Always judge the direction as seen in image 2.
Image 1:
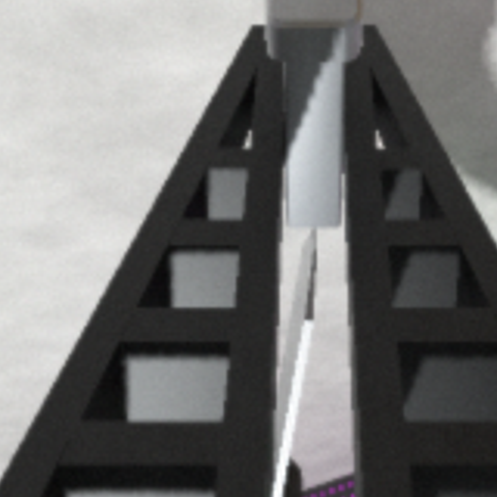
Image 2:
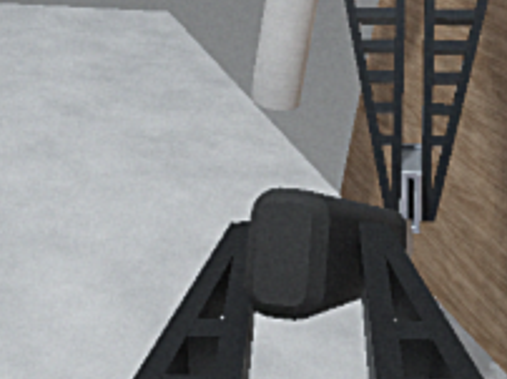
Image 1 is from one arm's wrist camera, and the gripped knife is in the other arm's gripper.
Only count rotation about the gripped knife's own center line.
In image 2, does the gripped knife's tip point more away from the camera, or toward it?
away

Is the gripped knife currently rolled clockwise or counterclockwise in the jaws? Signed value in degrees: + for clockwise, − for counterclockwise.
4
